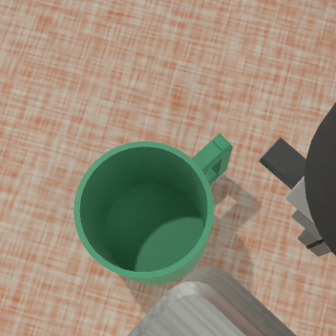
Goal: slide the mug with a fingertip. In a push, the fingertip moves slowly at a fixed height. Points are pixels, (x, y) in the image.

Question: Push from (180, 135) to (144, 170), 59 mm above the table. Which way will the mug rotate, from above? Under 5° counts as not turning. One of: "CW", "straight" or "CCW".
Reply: CCW
